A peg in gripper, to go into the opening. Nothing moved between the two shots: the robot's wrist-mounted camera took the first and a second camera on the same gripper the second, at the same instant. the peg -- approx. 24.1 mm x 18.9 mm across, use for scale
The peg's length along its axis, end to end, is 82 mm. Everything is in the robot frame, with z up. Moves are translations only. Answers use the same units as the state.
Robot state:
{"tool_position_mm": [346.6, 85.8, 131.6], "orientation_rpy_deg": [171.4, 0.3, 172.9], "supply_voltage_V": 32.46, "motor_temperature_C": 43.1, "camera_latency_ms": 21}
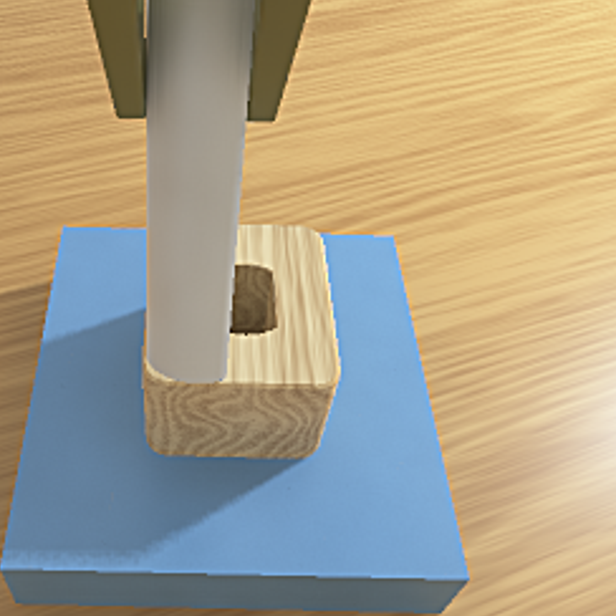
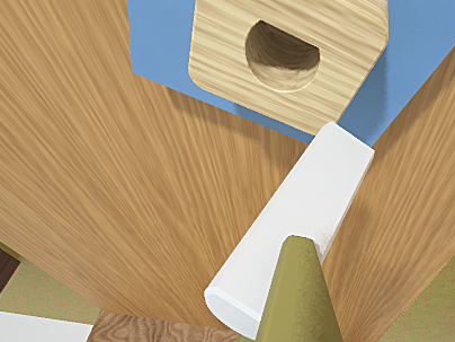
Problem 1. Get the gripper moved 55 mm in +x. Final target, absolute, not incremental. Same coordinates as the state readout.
[401.6, 85.8, 131.6]

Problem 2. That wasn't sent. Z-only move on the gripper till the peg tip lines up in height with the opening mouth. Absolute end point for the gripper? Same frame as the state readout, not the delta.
[346.6, 85.8, 116.9]
